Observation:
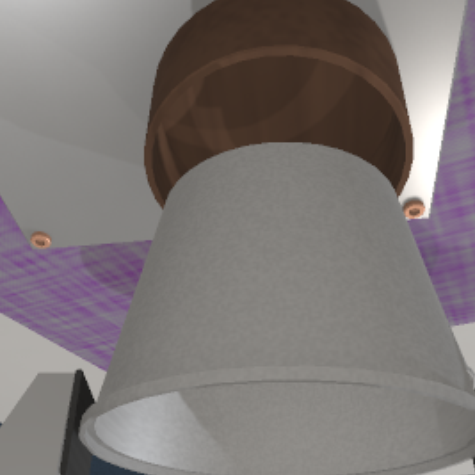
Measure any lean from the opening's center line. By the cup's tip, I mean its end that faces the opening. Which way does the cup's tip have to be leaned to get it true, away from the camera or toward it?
Away
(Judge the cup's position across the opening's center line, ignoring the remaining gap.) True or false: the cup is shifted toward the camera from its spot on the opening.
False
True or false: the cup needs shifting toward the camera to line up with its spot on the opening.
True
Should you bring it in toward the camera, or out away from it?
In toward the camera
